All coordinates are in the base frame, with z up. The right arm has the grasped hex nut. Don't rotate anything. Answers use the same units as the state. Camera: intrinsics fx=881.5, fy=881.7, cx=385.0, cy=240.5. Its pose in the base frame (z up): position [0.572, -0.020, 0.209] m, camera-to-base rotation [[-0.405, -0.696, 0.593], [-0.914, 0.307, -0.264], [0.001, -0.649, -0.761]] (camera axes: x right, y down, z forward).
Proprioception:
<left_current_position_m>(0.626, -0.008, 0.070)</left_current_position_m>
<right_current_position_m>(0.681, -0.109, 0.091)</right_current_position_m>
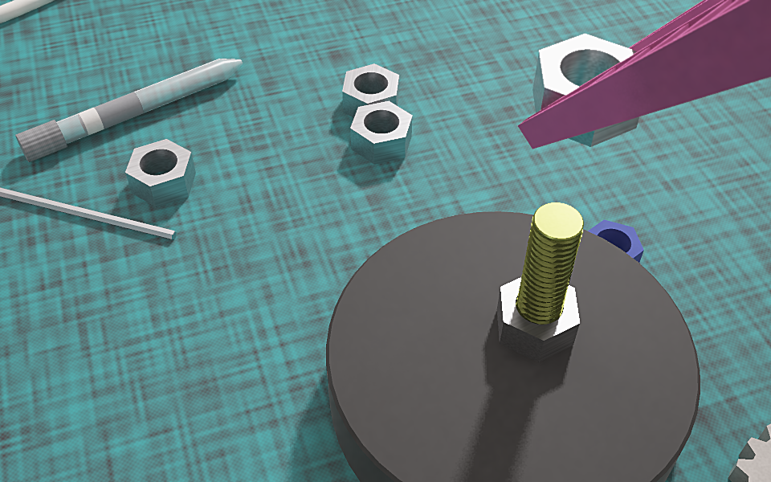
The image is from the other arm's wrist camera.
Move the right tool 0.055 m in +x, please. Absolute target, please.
(0.736, -0.109, 0.091)
